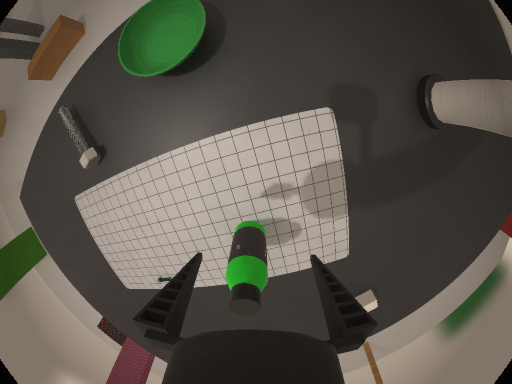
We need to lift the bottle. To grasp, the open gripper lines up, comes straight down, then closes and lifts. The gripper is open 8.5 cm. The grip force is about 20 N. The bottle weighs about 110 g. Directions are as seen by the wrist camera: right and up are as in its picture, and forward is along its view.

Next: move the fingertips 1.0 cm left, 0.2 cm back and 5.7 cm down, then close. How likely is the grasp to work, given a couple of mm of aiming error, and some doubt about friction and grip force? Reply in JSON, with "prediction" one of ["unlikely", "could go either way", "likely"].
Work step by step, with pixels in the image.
Open fingertips: (196, 313) and (293, 317)
Their height above the table: 13.3 cm
Way in: clear.
Between the pads: nothing. They close 0.9 cm short of it.
Answer: {"prediction": "unlikely"}

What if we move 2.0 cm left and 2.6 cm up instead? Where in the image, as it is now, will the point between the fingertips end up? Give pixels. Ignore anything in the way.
(229, 224)

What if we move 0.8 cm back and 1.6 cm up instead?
(256, 240)
